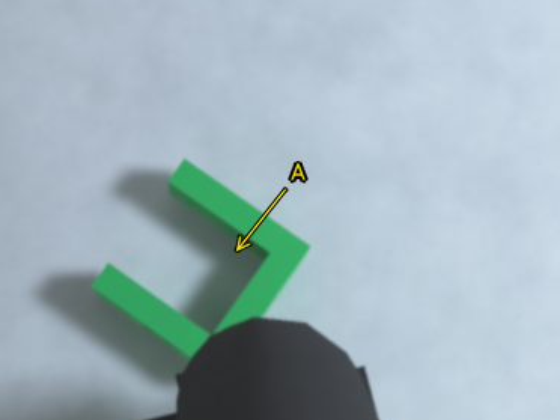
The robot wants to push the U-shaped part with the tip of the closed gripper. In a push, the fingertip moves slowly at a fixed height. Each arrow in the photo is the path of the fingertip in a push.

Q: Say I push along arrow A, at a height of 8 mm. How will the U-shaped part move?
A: It slides along with almost no turn.
